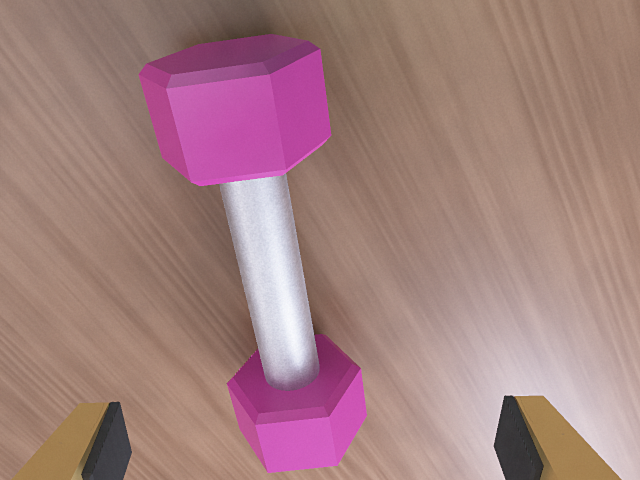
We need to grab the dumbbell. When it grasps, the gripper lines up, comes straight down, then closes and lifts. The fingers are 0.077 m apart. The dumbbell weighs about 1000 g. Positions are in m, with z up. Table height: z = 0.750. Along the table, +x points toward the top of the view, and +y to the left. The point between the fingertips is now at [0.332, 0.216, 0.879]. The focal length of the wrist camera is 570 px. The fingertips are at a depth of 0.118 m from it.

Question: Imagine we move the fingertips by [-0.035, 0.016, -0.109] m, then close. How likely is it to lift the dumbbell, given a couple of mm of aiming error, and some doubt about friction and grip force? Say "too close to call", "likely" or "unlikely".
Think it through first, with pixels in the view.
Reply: Open fingertips: [176, 278] and [367, 276]
Their height above the table: 0.020 m
Way in: clear.
The fingers overlap it by 0.018 m from their tips.
Width at the pads: 0.025 m
Once gripped, the pads press on it about 5° from head-on.
Weight: about 1000 g
Center of mass: [272, 274], 0.005 m horizontally from the middle of where it's gripped
The pads can hold that.
Answer: likely
